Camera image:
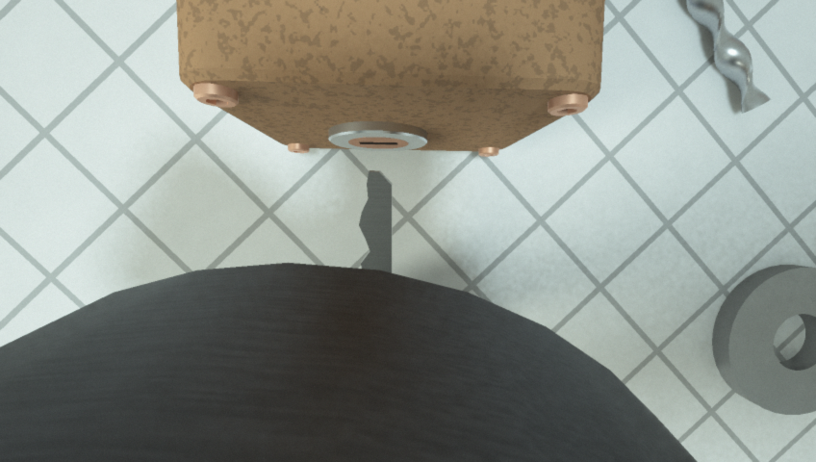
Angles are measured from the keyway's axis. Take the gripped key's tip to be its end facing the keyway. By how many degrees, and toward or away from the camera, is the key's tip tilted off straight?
14 degrees, toward the camera.
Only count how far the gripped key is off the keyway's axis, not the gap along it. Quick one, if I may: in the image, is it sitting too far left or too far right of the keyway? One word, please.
left
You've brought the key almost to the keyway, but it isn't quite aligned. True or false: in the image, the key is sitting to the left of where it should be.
True
